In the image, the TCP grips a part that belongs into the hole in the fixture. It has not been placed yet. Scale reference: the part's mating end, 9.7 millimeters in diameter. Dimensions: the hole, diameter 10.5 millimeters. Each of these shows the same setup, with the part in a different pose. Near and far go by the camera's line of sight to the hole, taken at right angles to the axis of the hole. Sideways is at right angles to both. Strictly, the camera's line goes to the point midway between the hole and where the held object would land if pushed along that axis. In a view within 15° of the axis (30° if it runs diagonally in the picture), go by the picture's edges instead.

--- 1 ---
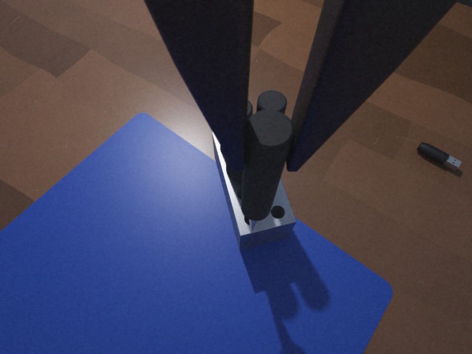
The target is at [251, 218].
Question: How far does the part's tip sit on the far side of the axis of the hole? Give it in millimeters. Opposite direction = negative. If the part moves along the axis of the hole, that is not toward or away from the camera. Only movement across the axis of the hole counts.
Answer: -10.3
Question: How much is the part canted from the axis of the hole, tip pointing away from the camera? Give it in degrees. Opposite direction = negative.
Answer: 0
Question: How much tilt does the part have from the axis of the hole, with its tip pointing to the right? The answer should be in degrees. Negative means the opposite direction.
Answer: 0
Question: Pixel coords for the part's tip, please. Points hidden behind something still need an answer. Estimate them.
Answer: [251, 229]
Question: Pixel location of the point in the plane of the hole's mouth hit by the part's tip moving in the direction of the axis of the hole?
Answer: [251, 232]
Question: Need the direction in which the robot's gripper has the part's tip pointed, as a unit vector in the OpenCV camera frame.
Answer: [-0.01, 0.45, 0.89]
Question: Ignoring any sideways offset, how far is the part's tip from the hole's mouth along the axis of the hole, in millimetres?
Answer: 8.0 mm

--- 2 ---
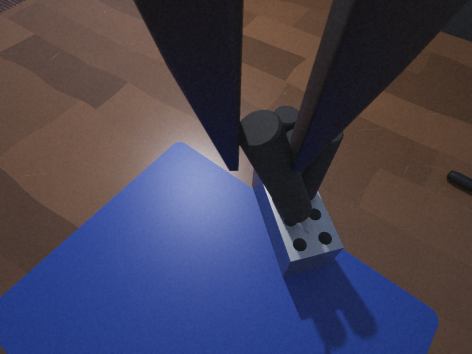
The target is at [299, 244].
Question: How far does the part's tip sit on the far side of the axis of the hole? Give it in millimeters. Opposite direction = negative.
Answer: -1.5
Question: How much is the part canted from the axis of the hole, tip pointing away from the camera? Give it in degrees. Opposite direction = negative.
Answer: 13
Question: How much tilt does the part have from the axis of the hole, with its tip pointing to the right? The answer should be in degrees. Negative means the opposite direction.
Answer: 16
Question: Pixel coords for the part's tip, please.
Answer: [307, 232]
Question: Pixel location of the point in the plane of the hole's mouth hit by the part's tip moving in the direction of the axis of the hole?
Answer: [300, 246]
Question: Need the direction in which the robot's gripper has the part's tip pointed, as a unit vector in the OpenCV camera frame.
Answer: [0.34, 0.46, 0.82]
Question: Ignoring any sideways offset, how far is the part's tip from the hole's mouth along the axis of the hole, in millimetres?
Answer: 28.4 mm

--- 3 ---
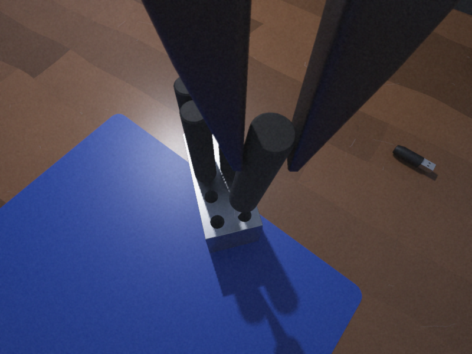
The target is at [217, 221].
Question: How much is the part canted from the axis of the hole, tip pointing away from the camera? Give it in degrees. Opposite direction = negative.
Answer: 6
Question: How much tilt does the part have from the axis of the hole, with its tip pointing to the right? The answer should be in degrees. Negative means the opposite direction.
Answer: -6
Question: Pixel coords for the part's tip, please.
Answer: [235, 216]
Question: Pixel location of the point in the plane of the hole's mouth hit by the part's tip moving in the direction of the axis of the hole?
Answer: [235, 220]
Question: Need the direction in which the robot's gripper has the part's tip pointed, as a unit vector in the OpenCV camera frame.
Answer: [-0.11, 0.37, 0.92]
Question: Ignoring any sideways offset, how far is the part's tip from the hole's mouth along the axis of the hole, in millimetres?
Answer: 8.8 mm

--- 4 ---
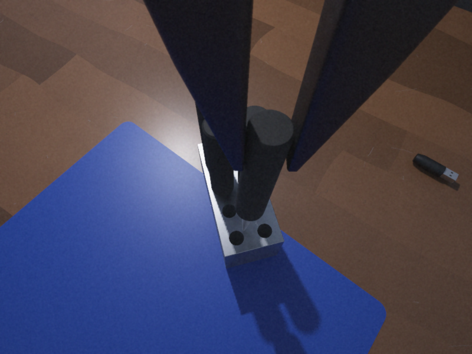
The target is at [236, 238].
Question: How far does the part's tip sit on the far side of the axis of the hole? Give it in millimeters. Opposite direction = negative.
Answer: 5.5
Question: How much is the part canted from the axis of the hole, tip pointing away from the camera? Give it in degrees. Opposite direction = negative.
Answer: 0
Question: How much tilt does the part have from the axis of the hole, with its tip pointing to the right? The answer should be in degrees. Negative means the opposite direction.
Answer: -3
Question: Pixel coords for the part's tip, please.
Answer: [243, 229]
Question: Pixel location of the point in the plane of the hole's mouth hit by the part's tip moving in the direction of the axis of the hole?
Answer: [243, 230]
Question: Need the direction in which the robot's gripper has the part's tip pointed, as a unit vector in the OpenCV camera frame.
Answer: [-0.06, 0.45, 0.89]
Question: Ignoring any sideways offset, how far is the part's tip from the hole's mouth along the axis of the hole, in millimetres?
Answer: Can't tell exactly at this size: about 0 to 12 mm. A closer look would settle it.

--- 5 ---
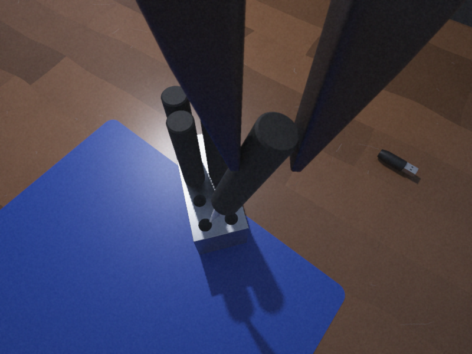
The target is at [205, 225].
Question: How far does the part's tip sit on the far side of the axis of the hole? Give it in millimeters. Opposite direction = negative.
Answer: -5.8
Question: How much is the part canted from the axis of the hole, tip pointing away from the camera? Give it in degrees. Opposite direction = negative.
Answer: 7
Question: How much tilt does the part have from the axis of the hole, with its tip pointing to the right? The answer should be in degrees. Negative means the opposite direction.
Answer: -14
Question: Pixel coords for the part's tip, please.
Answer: [210, 221]
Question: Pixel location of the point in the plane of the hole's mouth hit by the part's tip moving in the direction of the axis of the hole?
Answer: [212, 230]
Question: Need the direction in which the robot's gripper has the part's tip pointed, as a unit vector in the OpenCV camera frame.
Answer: [-0.27, 0.39, 0.88]
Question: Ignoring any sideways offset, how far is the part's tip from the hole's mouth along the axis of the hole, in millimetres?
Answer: 22.5 mm
